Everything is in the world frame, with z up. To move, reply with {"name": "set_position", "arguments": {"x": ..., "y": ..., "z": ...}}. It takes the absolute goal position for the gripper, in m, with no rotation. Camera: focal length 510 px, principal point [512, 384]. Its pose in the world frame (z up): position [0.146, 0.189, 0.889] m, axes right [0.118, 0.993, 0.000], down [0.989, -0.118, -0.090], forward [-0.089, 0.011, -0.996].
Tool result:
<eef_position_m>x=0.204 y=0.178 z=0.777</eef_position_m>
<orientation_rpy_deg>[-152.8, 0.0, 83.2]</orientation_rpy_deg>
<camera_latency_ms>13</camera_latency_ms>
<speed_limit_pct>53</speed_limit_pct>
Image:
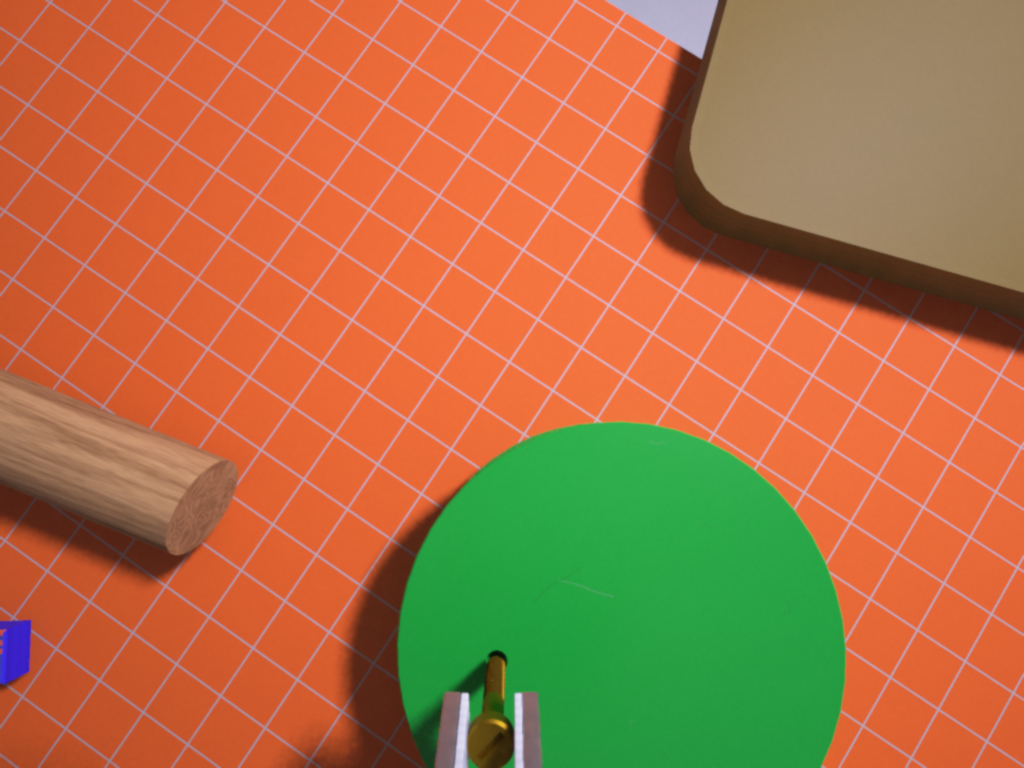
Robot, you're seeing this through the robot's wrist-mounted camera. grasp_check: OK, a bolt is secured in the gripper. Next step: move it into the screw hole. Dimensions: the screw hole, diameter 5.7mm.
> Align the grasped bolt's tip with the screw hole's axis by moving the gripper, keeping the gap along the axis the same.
{"name": "set_position", "arguments": {"x": 0.204, "y": 0.178, "z": 0.777}}

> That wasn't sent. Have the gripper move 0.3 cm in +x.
{"name": "set_position", "arguments": {"x": 0.207, "y": 0.178, "z": 0.777}}
